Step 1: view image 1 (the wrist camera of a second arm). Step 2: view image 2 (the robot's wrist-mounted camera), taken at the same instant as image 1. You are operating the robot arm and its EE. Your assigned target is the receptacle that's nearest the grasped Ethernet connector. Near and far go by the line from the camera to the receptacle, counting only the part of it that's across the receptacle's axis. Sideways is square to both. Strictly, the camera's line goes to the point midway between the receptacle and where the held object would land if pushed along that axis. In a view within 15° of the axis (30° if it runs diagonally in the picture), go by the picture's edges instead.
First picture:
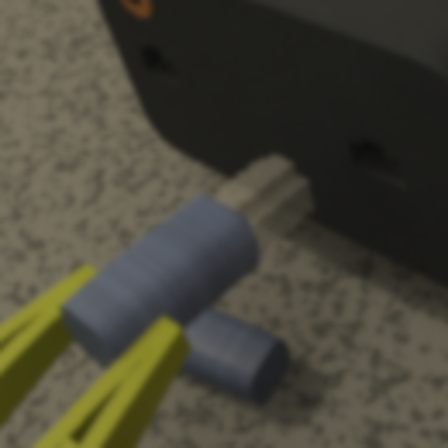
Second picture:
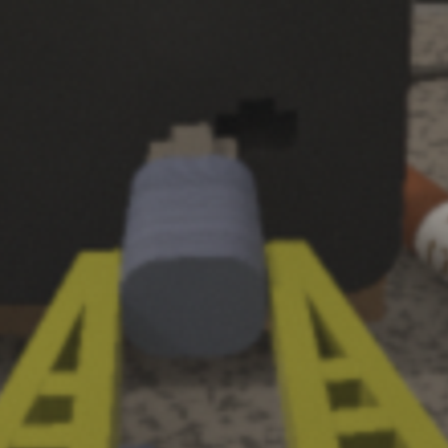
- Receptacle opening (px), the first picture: [376, 164]
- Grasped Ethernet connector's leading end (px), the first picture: [288, 182]
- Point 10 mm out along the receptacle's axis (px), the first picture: [342, 200]
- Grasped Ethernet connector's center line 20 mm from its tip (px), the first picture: [208, 245]
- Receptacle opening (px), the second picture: [257, 133]
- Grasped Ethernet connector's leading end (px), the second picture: [193, 161]
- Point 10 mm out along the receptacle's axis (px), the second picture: [262, 164]
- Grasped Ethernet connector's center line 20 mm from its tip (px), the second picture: [193, 214]
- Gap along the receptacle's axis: 13.0 mm
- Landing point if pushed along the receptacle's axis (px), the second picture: [191, 121]
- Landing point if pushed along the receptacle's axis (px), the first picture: [333, 137]

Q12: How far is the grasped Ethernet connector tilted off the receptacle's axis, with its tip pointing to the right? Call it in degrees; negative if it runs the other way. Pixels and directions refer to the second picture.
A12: 1

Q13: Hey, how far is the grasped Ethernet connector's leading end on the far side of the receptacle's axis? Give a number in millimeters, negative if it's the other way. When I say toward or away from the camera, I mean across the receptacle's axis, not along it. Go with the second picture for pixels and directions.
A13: -3.3

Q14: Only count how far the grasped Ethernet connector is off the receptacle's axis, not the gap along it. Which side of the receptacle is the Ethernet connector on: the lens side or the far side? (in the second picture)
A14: the lens side

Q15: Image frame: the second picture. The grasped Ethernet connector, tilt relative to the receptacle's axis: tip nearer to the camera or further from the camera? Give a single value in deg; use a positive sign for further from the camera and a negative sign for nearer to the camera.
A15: 9

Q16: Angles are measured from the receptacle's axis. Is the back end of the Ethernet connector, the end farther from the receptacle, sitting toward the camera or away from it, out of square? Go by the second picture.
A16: Toward the camera
